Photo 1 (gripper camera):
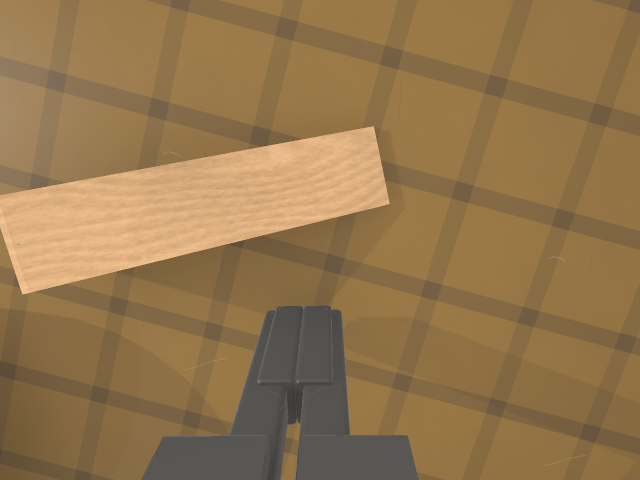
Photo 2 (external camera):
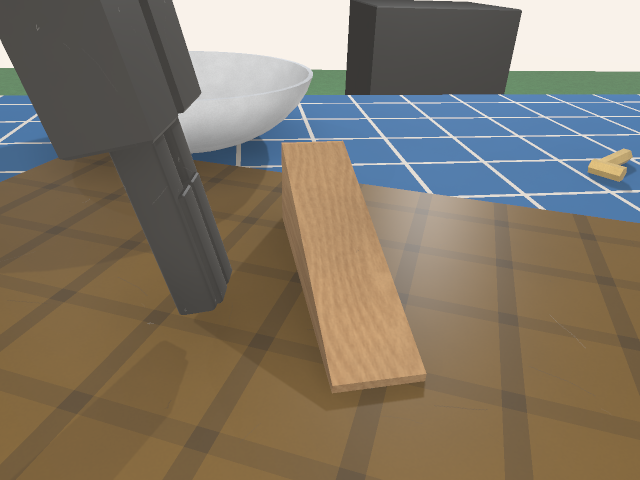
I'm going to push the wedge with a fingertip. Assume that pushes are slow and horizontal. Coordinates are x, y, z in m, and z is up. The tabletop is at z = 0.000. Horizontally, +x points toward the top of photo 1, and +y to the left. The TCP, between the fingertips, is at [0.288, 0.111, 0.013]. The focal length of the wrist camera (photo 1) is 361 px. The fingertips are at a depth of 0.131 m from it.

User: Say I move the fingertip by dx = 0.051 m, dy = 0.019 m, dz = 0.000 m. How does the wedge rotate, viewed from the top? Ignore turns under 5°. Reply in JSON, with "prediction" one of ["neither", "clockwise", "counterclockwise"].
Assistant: {"prediction": "counterclockwise"}
